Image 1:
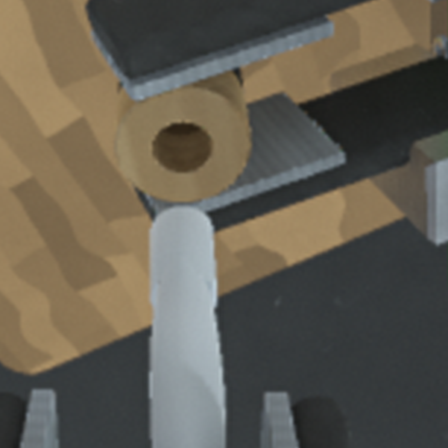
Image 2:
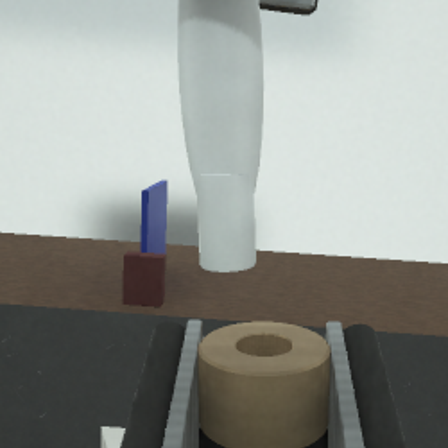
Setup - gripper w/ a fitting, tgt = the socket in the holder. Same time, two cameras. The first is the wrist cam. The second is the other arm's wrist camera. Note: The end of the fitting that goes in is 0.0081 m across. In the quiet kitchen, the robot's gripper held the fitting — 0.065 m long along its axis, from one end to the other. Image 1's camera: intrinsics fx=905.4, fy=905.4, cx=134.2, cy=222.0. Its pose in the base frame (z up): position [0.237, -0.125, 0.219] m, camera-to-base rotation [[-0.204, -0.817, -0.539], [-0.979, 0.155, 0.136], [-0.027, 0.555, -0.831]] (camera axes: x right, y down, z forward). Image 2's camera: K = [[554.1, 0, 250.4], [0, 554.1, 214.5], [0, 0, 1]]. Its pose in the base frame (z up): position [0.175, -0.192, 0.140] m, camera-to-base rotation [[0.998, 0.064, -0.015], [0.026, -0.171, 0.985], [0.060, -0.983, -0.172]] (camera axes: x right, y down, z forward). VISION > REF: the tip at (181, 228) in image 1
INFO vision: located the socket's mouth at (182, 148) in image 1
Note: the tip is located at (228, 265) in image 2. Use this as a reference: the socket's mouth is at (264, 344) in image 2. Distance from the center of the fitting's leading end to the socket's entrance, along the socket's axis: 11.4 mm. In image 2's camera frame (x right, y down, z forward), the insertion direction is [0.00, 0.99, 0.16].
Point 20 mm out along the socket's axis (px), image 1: (185, 236)
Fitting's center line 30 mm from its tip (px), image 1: (187, 406)
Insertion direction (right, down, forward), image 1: [0.02, -0.60, 0.80]
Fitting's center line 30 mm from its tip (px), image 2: (220, 49)
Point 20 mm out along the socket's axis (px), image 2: (264, 207)
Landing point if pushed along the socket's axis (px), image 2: (228, 340)
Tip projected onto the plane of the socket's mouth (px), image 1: (180, 180)
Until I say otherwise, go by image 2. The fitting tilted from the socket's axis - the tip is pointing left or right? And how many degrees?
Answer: Right, 1.9°
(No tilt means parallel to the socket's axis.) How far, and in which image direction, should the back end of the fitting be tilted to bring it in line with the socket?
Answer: 1.9° to the right
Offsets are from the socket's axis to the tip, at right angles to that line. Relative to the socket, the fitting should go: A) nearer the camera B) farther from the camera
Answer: A
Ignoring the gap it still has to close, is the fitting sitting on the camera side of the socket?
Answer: No
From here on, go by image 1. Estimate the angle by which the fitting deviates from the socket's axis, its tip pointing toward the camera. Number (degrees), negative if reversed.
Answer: 1.9
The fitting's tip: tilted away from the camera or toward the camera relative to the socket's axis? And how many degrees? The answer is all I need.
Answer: Toward, 1.9°
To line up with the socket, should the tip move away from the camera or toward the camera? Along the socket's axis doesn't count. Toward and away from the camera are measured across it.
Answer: Toward
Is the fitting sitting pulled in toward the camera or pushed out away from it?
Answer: Pushed out away from the camera, 5.4 mm.
